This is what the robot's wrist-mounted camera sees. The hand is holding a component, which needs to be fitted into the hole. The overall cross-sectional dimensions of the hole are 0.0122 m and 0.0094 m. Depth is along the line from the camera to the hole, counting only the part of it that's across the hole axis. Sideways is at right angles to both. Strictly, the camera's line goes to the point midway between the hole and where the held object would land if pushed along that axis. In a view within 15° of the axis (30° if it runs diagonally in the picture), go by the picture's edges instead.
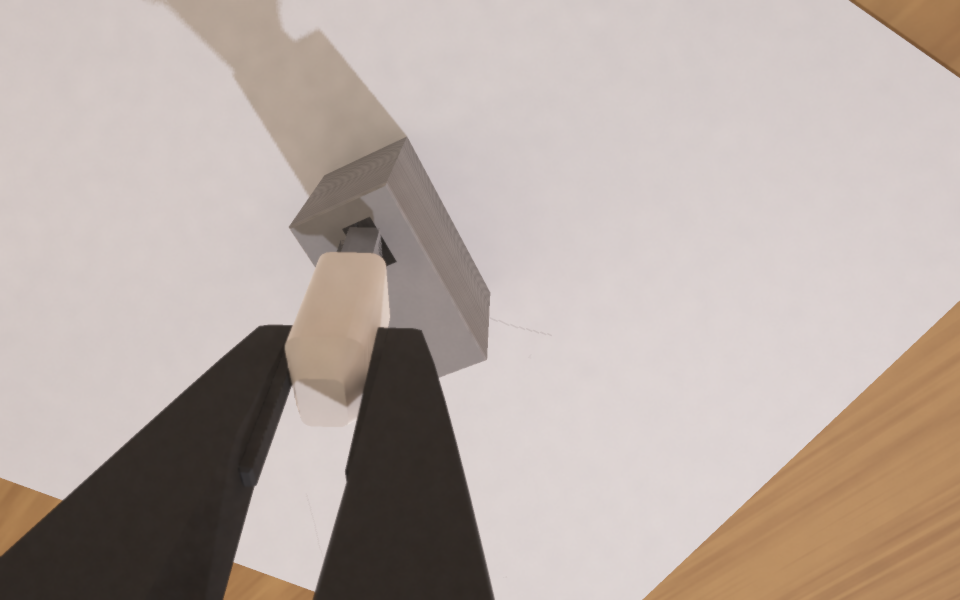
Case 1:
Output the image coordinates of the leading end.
(367, 249)
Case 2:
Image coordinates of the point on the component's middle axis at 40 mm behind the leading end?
(331, 373)
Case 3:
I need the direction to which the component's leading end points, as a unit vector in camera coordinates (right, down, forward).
[0.01, -0.59, 0.81]
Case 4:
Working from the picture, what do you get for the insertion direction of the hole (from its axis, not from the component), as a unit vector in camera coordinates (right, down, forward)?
[0.03, -0.50, 0.87]
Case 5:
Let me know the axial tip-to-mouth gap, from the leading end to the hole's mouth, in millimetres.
2.6 mm
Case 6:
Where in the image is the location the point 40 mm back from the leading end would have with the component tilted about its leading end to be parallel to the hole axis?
(324, 352)
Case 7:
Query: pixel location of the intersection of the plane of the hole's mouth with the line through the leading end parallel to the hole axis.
(369, 244)
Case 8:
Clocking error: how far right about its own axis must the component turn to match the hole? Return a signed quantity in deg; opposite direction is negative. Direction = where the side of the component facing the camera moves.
-27
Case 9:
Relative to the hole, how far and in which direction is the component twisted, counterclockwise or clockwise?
It's twisted 27° clockwise.
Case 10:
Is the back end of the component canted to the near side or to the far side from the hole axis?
far side
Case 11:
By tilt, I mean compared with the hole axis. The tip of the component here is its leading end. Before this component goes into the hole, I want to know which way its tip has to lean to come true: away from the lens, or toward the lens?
Away from the lens
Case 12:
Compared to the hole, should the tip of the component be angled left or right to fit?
Right.
